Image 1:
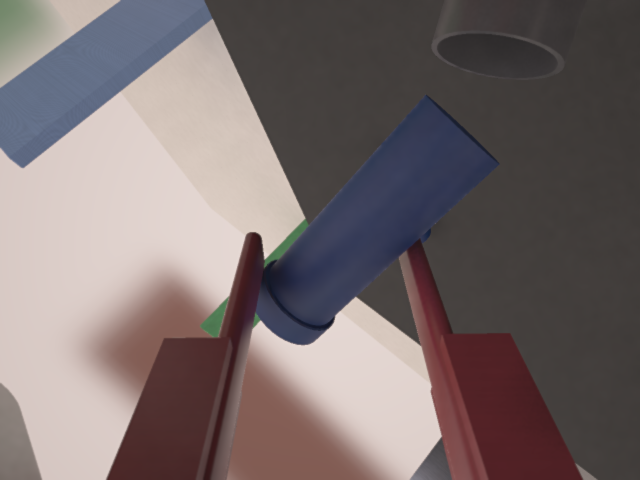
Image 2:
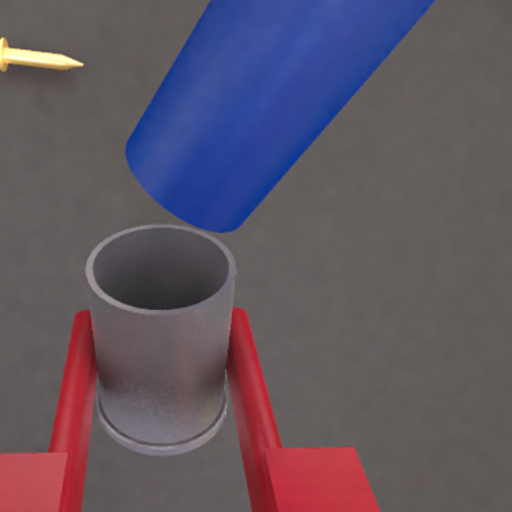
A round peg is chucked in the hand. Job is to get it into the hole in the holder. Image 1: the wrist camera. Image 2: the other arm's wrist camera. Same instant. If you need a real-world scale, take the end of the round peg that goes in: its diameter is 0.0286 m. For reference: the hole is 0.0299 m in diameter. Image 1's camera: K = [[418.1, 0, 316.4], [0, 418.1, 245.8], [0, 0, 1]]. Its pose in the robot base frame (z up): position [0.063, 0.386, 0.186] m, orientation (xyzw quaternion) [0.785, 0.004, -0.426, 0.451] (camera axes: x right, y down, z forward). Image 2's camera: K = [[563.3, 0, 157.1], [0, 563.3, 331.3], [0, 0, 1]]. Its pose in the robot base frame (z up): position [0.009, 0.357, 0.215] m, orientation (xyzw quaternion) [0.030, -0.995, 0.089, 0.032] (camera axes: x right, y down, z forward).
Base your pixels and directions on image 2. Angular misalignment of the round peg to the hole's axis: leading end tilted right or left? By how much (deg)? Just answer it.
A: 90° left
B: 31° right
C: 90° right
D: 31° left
D
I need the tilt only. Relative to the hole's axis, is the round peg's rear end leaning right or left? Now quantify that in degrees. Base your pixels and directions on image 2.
Right, 31°
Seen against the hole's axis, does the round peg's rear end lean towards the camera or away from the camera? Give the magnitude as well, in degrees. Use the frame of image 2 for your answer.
Towards, 5°
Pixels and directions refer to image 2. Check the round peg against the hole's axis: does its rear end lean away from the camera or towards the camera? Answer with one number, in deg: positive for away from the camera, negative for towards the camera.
-5
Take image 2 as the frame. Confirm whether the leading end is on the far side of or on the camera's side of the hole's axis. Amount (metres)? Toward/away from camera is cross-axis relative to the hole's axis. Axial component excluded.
Far side, 0.0052 m
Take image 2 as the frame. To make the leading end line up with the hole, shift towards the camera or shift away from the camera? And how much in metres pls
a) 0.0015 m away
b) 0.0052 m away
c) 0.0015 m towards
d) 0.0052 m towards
d
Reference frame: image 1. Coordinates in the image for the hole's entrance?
[494, 57]
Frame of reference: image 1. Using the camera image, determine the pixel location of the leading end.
[462, 129]
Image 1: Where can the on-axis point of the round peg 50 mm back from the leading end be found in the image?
[348, 245]
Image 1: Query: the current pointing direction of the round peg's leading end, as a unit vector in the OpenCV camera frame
[0.61, -0.66, -0.44]
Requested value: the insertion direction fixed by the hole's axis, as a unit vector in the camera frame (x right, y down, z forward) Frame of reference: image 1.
[0.25, -0.95, -0.17]
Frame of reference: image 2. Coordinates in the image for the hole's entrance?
[160, 265]
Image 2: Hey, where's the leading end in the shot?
[187, 180]
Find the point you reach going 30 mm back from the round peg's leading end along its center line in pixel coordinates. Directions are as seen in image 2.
[282, 48]
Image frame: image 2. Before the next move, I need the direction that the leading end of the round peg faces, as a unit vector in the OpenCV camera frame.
[-0.50, 0.57, 0.65]
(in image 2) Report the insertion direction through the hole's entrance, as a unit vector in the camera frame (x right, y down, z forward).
[0.01, 0.73, 0.69]
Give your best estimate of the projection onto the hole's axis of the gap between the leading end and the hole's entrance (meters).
0.0176 m
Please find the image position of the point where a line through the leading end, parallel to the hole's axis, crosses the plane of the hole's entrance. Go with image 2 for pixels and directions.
[185, 251]
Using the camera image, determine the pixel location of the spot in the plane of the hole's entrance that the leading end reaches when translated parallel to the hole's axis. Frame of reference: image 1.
[482, 65]
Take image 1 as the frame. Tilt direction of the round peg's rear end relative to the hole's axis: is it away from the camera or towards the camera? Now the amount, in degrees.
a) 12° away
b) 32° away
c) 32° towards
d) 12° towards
a
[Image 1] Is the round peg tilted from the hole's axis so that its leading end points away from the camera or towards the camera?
Towards
